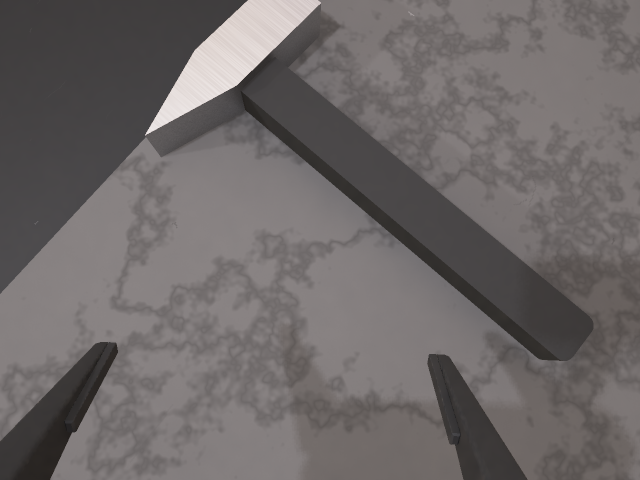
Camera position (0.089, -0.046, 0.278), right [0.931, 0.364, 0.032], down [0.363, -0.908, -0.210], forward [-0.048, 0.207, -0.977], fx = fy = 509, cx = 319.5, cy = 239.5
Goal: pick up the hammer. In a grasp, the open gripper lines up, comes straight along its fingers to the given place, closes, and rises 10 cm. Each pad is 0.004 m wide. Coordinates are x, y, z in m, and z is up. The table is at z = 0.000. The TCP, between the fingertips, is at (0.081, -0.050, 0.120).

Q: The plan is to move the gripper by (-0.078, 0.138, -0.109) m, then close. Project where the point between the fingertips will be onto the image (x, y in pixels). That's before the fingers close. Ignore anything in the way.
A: (251, 72)

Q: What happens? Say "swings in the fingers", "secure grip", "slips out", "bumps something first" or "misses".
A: slips out

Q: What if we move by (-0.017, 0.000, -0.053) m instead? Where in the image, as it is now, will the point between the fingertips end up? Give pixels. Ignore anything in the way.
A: (242, 336)

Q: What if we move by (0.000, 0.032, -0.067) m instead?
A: (309, 283)

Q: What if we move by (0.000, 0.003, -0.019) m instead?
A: (280, 344)

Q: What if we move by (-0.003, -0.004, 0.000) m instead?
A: (260, 360)
